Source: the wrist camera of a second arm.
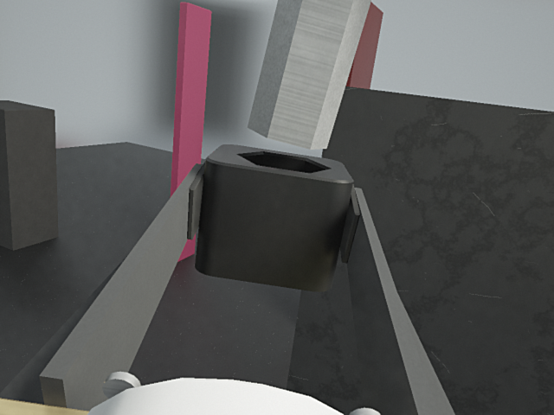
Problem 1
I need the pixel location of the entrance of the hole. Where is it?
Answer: [284, 161]
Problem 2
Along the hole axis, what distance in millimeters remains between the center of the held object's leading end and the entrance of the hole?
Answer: 8 mm
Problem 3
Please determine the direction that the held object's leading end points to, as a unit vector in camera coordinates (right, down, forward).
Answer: [-0.26, 0.92, 0.29]
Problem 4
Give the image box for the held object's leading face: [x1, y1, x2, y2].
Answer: [249, 127, 324, 149]
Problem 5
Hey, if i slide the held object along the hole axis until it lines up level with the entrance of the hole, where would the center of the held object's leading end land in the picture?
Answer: [284, 158]
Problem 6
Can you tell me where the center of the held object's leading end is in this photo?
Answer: [287, 138]
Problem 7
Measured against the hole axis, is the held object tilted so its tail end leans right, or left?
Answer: Right
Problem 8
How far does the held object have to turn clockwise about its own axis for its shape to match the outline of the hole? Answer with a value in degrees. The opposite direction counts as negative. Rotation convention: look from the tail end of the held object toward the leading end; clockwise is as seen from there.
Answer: +3
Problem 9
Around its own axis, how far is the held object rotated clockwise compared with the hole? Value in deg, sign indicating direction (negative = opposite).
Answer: -3
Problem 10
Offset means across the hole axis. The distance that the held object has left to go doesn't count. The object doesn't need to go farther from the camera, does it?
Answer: No, it doesn't.
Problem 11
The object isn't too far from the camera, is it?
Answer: Yes, it is.
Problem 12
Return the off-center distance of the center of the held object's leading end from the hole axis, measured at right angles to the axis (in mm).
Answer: 7 mm
